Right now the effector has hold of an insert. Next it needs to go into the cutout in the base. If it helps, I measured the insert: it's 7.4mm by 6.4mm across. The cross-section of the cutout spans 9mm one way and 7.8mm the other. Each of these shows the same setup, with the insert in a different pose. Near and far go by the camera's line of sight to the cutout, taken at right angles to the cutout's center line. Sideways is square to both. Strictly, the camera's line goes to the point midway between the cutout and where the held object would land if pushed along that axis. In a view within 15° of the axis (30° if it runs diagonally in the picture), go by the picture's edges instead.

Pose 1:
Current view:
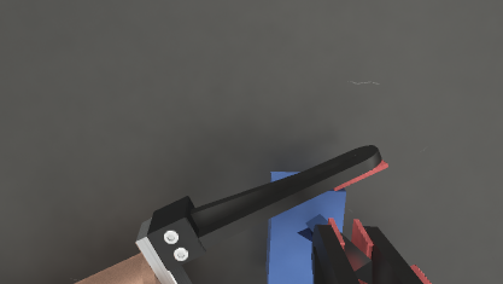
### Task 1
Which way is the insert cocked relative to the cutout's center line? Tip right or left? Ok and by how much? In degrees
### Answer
left, 6 deg

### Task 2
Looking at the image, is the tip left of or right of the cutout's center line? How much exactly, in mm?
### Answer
right, 4.0 mm

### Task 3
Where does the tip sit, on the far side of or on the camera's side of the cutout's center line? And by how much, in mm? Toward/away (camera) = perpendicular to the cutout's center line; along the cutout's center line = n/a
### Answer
camera's side, 4.9 mm

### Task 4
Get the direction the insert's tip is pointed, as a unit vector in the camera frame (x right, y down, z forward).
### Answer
[-0.06, -0.17, 0.98]

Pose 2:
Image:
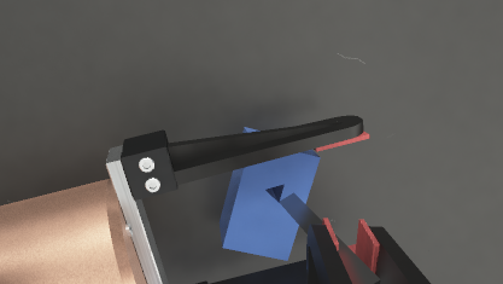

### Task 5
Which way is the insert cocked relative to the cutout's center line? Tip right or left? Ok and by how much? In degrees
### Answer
left, 7 deg

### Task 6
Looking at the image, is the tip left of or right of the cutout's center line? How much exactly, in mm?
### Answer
right, 2.8 mm

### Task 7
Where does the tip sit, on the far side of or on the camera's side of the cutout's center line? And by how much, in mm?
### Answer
far side, 2.4 mm

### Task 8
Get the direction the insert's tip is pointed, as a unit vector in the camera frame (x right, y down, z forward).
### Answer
[-0.27, -0.37, 0.89]

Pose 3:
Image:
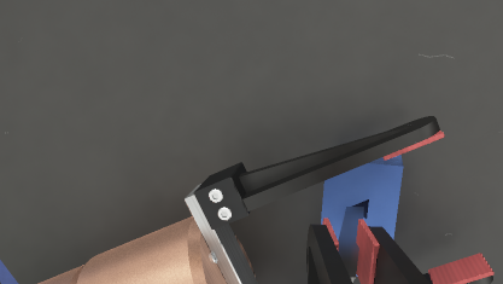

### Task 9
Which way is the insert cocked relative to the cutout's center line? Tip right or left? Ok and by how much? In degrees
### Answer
0 deg

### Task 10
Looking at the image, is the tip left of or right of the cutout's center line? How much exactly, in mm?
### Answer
left, 2.3 mm

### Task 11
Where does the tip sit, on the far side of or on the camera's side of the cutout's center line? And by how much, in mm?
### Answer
far side, 1.7 mm

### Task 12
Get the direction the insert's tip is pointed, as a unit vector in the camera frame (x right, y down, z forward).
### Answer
[0.25, -0.28, 0.93]

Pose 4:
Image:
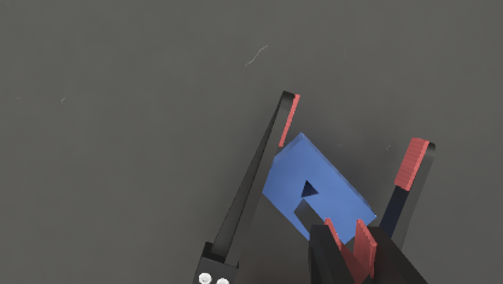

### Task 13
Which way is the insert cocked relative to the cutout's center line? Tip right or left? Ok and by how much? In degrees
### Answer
left, 13 deg

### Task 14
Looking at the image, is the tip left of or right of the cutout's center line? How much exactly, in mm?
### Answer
left, 3.4 mm

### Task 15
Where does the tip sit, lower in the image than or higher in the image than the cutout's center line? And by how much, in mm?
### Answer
lower, 2.9 mm

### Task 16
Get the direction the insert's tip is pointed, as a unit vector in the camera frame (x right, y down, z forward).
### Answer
[-0.16, -0.32, 0.94]

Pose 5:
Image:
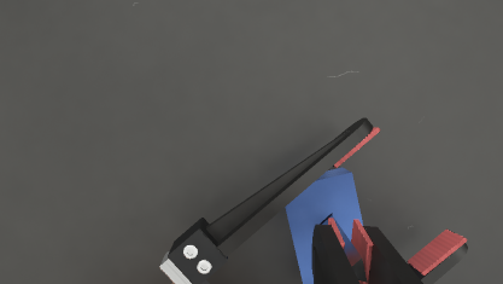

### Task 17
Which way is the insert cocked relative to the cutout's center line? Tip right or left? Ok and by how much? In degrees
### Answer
0 deg

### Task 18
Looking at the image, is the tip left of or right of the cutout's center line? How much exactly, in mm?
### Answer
0.0 mm

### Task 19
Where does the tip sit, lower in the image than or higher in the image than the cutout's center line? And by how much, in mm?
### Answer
higher, 0.2 mm

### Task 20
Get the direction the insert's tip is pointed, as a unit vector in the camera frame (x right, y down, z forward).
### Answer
[0.05, -0.15, 0.99]

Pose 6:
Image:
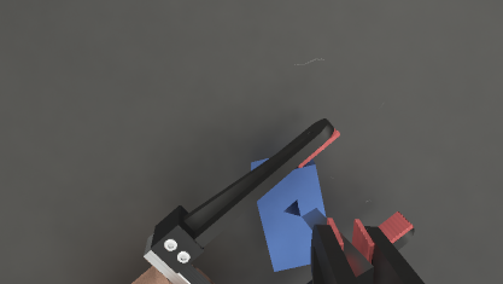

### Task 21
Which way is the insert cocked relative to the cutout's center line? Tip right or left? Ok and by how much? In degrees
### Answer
left, 7 deg

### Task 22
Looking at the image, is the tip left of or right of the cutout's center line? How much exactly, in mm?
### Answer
right, 6.8 mm

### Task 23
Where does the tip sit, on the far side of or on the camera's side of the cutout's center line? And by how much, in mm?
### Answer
camera's side, 5.3 mm

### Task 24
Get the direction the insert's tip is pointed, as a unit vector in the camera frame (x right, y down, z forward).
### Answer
[-0.09, -0.23, 0.97]

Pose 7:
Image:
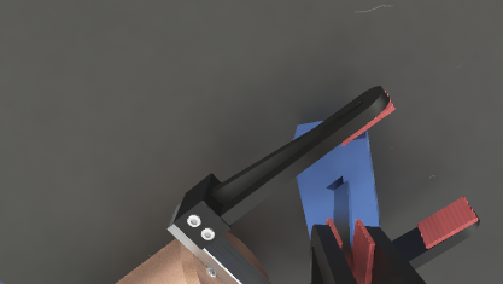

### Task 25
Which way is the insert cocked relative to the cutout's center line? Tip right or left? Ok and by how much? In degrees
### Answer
left, 2 deg

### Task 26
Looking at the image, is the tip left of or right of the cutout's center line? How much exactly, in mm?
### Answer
right, 2.7 mm

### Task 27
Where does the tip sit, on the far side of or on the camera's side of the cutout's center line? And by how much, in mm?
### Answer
camera's side, 0.5 mm

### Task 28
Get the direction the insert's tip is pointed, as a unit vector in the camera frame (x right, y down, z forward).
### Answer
[0.15, -0.49, 0.86]

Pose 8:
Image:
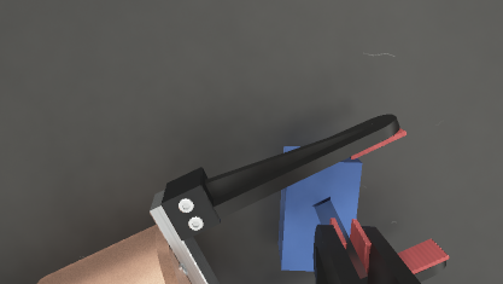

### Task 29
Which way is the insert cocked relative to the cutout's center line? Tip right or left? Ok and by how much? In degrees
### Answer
0 deg

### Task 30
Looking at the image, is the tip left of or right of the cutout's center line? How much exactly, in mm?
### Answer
0.0 mm

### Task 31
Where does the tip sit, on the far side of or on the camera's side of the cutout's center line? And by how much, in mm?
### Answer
0.0 mm

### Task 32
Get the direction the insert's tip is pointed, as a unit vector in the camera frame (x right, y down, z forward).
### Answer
[0.01, -0.32, 0.95]
